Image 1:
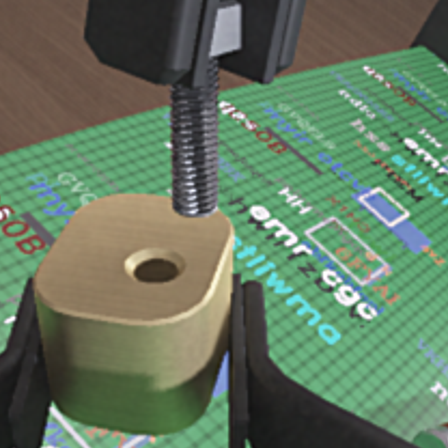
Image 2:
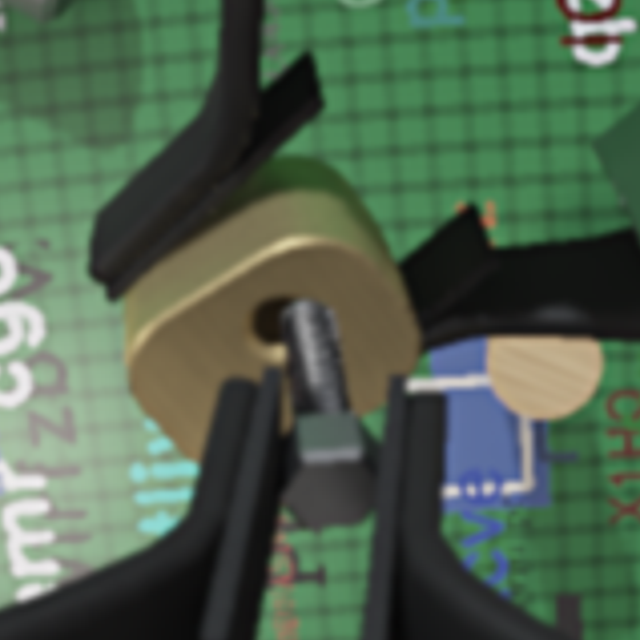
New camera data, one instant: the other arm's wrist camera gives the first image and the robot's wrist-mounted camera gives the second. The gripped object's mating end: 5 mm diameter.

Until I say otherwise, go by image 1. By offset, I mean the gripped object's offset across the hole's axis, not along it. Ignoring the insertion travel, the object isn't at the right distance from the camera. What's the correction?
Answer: Move it farther from the camera.
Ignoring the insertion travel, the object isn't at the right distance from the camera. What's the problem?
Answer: It's too close to the camera.
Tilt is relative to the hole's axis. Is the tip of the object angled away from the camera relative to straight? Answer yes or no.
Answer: no
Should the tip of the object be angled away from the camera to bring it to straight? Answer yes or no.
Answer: yes
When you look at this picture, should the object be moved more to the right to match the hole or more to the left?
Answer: left
